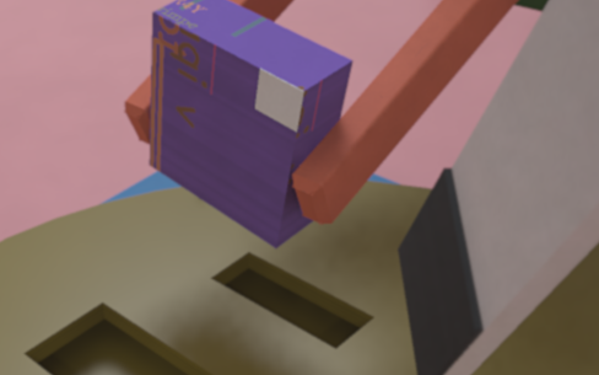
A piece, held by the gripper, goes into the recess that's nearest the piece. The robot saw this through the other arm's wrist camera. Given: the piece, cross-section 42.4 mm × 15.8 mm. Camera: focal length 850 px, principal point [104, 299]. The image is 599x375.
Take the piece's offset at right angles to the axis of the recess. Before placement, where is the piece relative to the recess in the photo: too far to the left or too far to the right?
It's too far to the left.

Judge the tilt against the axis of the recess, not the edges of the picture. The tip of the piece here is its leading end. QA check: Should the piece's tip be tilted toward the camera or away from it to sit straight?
The tip should be tilted 7° toward the camera.

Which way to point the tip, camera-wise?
Toward the camera.

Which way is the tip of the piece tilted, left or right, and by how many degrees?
Left, 5 degrees

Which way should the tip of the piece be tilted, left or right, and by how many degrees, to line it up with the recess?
Right, 5 degrees

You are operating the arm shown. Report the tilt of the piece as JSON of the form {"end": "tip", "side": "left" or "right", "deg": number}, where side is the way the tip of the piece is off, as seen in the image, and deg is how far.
{"end": "tip", "side": "left", "deg": 5}
